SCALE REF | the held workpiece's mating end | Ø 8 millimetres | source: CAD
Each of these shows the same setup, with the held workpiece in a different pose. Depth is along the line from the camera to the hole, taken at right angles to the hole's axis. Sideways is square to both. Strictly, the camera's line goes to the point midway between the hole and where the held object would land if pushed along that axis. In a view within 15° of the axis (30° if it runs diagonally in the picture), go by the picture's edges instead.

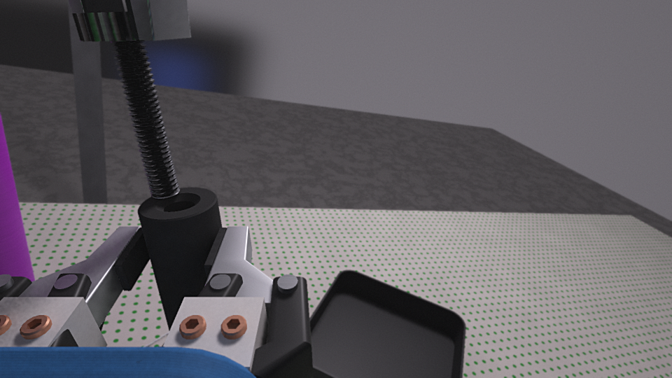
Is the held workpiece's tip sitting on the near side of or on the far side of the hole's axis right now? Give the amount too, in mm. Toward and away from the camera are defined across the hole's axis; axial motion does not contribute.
far side, 6.7 mm
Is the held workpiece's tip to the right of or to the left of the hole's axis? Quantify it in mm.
left, 2.7 mm
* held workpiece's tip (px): (166, 193)

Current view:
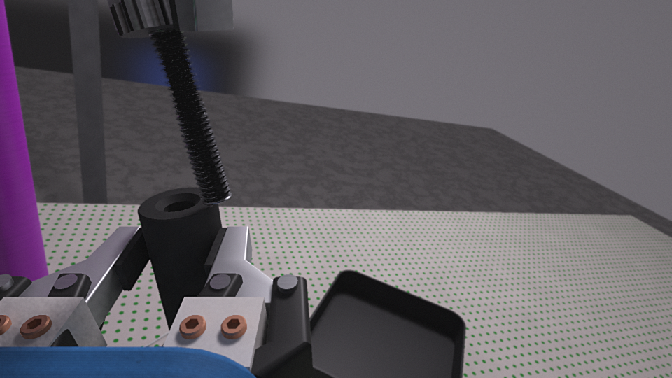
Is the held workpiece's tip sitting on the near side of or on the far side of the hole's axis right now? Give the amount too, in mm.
near side, 8.6 mm
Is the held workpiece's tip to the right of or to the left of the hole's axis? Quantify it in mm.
right, 9.9 mm
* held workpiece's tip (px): (217, 199)

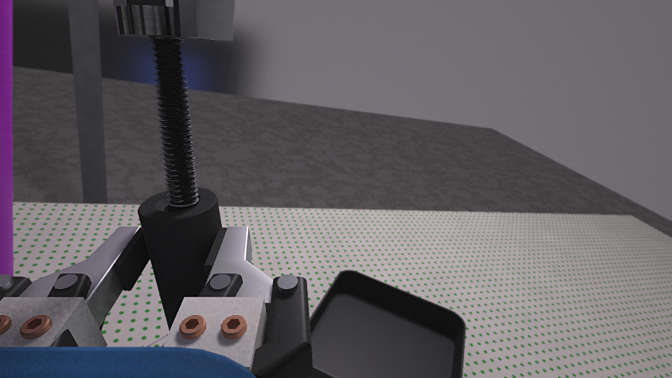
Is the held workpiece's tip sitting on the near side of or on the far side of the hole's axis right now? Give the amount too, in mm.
near side, 2.6 mm
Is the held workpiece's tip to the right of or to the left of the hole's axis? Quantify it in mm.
right, 1.3 mm
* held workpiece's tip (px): (183, 202)

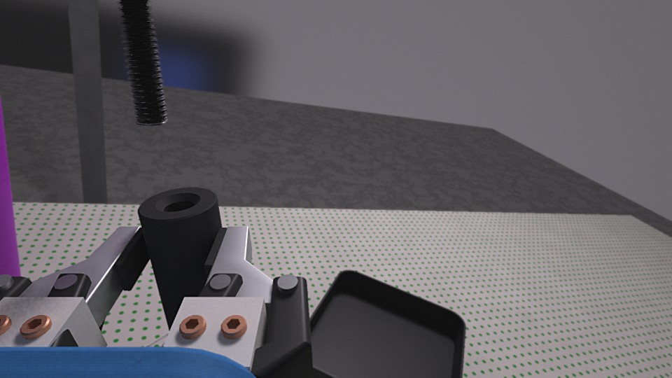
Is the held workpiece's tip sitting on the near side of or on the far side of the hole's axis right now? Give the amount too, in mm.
far side, 4.7 mm
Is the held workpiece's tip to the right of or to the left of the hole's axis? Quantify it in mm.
left, 2.0 mm
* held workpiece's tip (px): (152, 122)

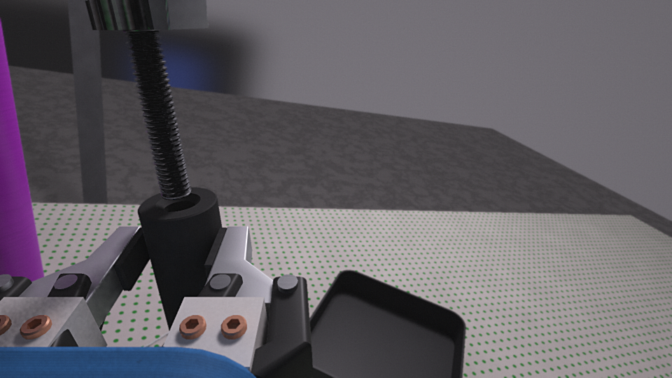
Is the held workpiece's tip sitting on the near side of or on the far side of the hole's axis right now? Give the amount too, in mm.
0.0 mm
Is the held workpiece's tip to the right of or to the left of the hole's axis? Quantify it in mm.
0.0 mm
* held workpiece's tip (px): (176, 194)

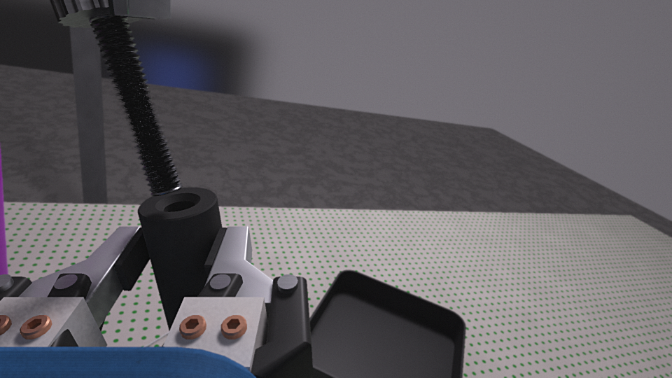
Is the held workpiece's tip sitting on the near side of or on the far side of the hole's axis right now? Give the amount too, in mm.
near side, 5.1 mm
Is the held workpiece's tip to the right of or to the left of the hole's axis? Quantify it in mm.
left, 2.1 mm
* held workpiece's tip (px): (167, 191)

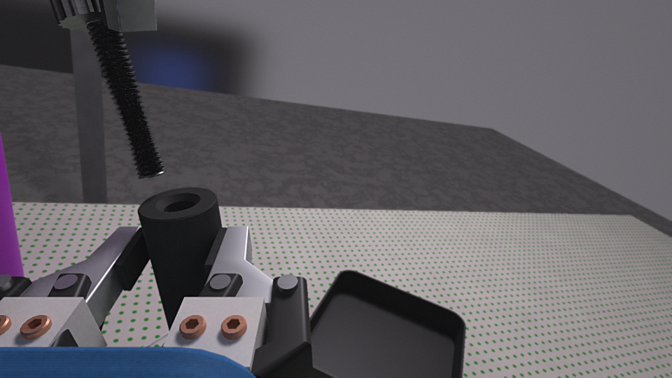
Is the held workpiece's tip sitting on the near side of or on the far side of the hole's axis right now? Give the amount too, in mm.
far side, 10.2 mm
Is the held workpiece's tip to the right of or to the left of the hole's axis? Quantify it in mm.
left, 4.9 mm
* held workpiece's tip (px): (152, 175)
